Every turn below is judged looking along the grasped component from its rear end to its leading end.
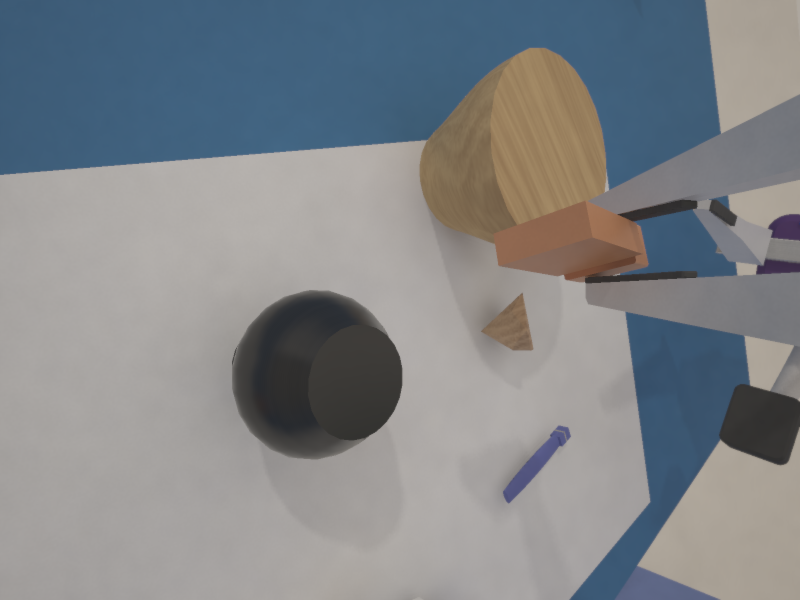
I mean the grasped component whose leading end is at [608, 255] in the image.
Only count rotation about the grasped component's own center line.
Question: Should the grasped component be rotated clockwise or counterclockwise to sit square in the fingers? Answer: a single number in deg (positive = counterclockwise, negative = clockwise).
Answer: -12
